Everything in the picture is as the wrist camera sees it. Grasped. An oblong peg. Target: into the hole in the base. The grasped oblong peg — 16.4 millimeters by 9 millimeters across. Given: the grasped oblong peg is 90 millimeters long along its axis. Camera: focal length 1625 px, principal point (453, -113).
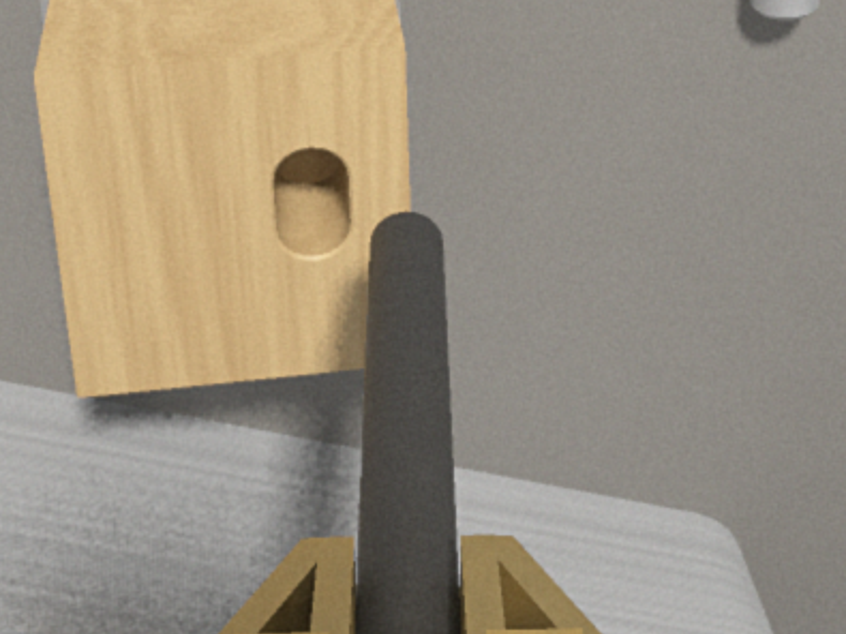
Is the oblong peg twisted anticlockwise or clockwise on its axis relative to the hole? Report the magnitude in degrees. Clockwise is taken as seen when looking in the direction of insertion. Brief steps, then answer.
Across its tip, its midline runs from (369, 271) to (443, 270)
Matched to the hole, that would run from (369, 272) to (443, 269)
So it's rolled about 2° clockwise
=> clockwise, 2°

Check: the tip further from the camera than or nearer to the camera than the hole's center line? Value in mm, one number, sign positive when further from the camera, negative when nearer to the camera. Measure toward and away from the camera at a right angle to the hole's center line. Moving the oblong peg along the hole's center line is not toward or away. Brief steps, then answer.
Tip at (406, 271), hole at (312, 204)
Gap along the axis ≈ 27.5 mm
Pushed straight in, it lands at (385, 151)
Its miss has a component of 42.1 px nearer to the camera
Scale that way ≈ 6.1 px/mm
Offset = 42.1 / 6.1 = 6.9 mm
=> -6.9

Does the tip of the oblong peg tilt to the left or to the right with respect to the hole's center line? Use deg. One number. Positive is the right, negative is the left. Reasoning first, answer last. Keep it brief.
Tip at (406, 271)
50 mm back along its center line: (407, 549)
If it were straight, that would be at (462, 589)
The difference has a component of 50.0 px to the left
At about 10.63 px/mm, that's 50.0 / 10.63 = 4.7 mm
Its back end leans asin(4.7 / 50) = 5° that way, so its tip points to the right
=> 5

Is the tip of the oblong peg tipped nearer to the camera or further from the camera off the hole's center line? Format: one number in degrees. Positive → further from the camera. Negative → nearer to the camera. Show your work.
Tip at (406, 271)
50 mm back along its center line: (407, 549)
If it were straight, that would be at (462, 589)
The difference has a component of 44.4 px nearer to the camera
At about 7.94 px/mm, that's 44.4 / 7.94 = 5.6 mm
Its back end leans asin(5.6 / 50) = 6° that way, so its tip points further from the camera
=> 6
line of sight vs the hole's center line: 34°
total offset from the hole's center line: 13.0 mm
